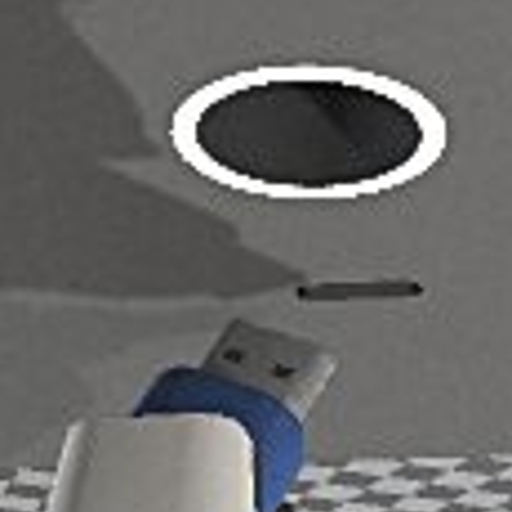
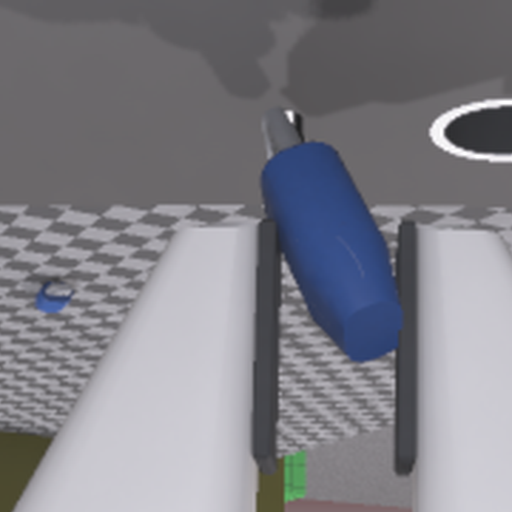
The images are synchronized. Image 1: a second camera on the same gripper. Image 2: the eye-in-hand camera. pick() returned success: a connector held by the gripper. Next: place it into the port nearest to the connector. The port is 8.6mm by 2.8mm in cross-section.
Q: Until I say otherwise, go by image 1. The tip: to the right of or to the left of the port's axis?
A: left
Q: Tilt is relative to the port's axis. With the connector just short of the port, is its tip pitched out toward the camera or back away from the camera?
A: Back away from the camera
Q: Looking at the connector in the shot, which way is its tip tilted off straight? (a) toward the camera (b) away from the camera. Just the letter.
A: b
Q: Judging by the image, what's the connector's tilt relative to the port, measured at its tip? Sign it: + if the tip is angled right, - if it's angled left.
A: 25°
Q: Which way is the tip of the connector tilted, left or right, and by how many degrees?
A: Right, 25 degrees
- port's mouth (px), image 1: (358, 291)
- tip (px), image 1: (282, 342)
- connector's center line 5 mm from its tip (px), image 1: (248, 394)
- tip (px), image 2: (276, 137)
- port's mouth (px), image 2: (289, 129)
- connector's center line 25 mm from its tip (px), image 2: (370, 325)
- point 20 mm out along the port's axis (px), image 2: (285, 320)
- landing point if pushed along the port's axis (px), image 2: (277, 107)
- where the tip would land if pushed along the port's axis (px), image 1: (284, 299)
